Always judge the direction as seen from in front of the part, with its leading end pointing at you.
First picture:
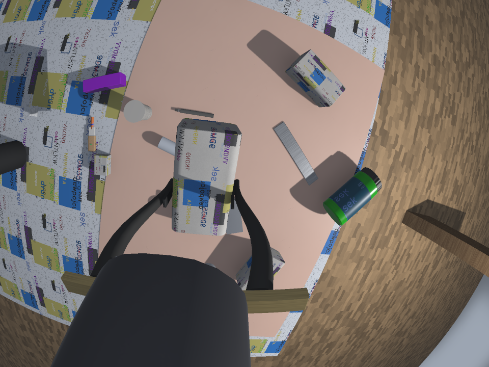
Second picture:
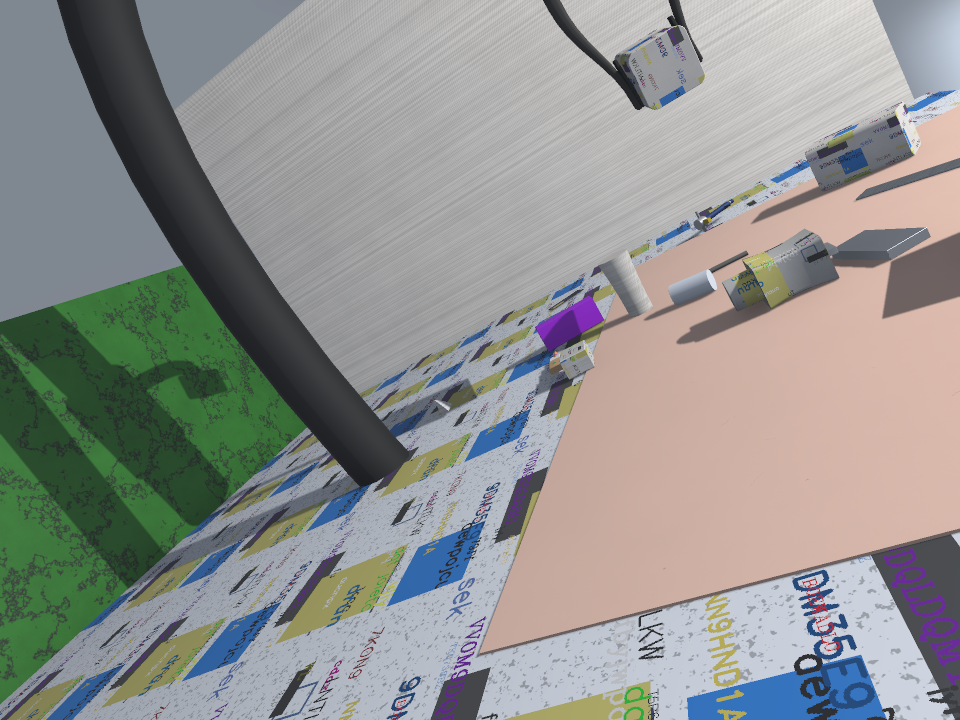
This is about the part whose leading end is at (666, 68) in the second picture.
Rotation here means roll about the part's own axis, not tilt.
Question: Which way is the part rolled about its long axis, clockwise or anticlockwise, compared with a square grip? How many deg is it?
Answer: 6° clockwise
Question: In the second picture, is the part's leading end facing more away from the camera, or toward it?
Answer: Toward
